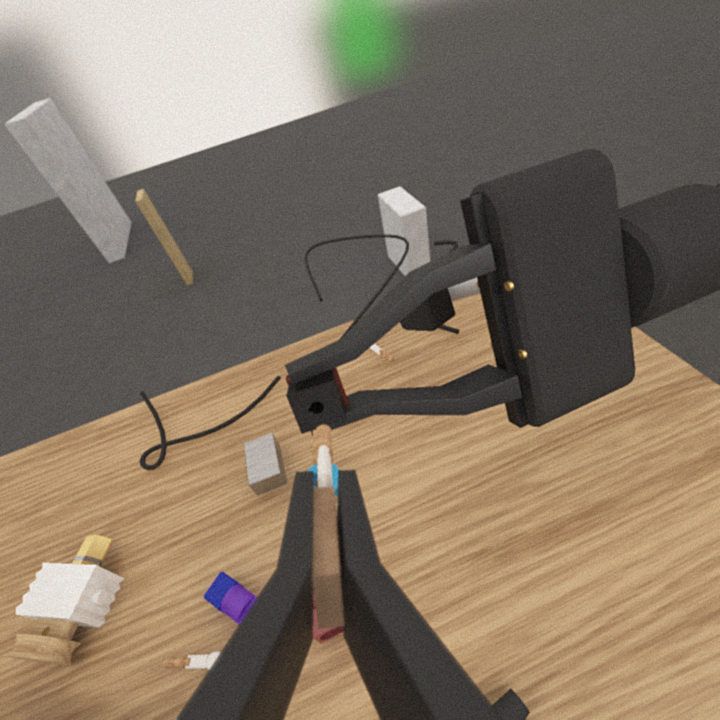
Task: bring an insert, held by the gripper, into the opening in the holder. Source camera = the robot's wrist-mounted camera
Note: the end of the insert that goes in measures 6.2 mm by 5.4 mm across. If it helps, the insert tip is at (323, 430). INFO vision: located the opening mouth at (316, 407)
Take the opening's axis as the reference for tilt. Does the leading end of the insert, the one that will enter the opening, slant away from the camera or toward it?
toward
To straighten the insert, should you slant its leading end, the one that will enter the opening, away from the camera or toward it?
away
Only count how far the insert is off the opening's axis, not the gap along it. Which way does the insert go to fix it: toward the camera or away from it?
Away from the camera, 2.4 mm.
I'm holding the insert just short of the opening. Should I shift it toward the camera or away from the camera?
I should shift it away from the camera.
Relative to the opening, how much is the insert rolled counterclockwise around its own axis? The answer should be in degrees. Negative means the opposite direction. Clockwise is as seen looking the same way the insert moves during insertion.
-14.5
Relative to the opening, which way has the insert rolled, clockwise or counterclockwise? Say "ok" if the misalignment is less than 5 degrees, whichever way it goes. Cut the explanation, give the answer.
clockwise
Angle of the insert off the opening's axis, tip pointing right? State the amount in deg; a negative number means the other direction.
-1.0
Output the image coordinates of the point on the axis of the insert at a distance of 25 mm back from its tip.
(324, 473)
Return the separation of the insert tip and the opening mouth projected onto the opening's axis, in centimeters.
2.53
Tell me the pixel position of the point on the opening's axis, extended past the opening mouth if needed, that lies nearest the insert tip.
(315, 436)
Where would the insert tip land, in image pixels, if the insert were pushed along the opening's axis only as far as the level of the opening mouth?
(323, 402)
